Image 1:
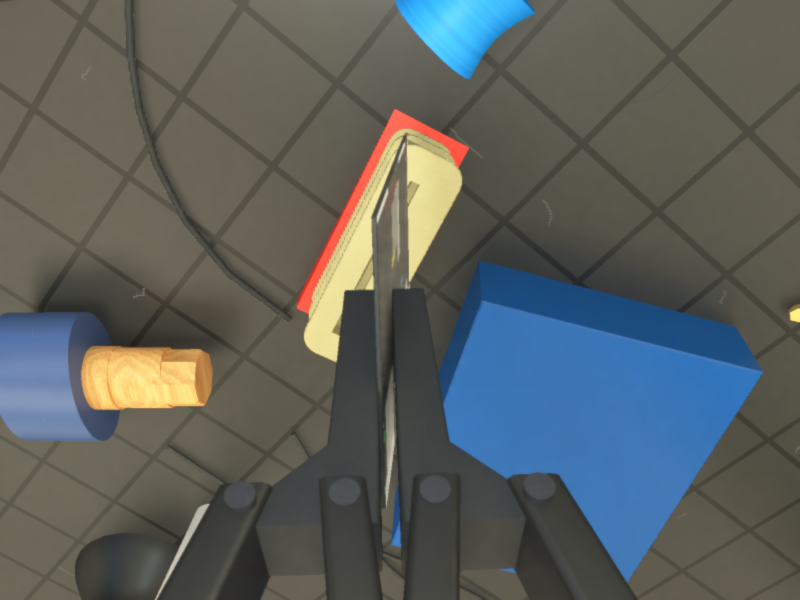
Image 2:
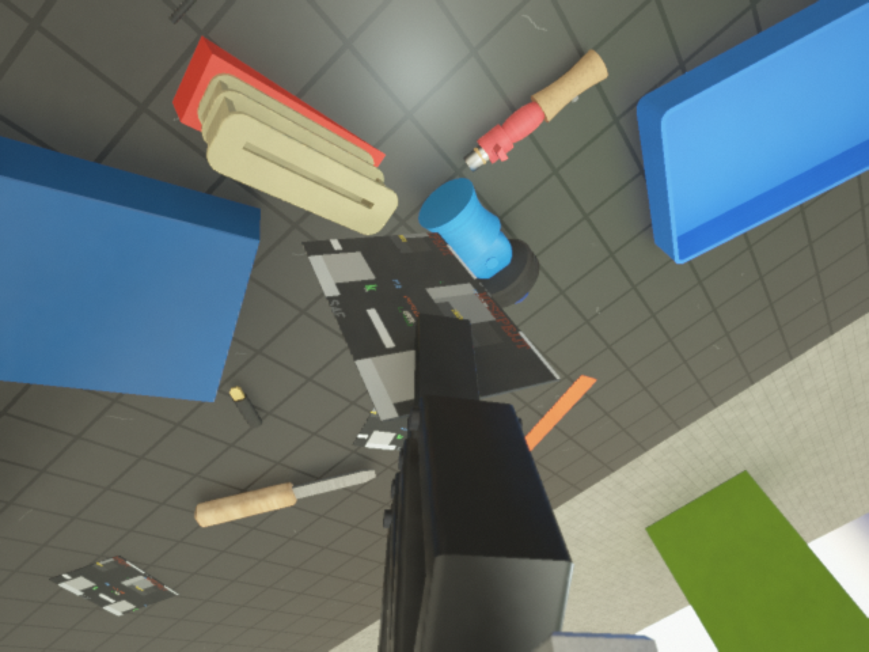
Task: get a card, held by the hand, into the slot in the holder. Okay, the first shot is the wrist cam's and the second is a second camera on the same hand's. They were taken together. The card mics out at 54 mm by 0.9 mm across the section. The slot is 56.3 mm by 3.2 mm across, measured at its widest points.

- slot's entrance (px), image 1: (374, 261)
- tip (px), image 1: (406, 234)
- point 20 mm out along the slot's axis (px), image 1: (373, 282)
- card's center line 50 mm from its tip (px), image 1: (394, 298)
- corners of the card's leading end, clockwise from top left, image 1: (403, 140), (407, 140), (409, 320), (406, 320)
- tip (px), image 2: (373, 237)
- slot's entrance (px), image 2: (314, 179)
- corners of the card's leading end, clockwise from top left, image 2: (305, 241), (435, 232), (434, 234), (305, 243)
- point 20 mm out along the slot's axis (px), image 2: (328, 206)
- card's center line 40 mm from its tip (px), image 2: (413, 298)
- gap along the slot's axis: 27 mm
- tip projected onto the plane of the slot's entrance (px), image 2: (353, 199)
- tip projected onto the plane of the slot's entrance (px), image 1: (403, 210)
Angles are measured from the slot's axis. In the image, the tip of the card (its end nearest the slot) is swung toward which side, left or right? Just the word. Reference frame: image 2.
left
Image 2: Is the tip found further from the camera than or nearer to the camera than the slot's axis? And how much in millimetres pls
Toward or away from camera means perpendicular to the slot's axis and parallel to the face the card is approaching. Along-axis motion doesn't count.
further, 16 mm
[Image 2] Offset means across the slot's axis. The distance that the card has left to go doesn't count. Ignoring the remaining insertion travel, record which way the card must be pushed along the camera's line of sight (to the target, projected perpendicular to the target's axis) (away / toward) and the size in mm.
Toward, 16 mm
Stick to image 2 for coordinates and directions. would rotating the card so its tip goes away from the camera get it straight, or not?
no
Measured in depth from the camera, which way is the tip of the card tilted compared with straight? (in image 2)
Away from the camera
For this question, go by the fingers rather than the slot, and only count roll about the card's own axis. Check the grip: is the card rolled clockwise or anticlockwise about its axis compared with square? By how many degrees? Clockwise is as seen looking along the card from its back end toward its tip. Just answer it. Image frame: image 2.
0°
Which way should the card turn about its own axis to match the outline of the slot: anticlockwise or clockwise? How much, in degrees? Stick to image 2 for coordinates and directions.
clockwise, 28°
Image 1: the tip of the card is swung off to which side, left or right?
right
